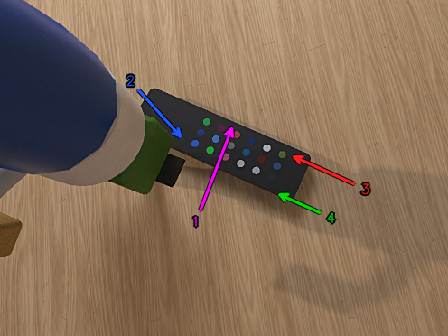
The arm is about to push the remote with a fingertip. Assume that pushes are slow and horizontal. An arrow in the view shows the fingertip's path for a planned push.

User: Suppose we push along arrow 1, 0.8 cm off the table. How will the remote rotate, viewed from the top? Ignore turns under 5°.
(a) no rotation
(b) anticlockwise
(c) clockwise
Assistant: b
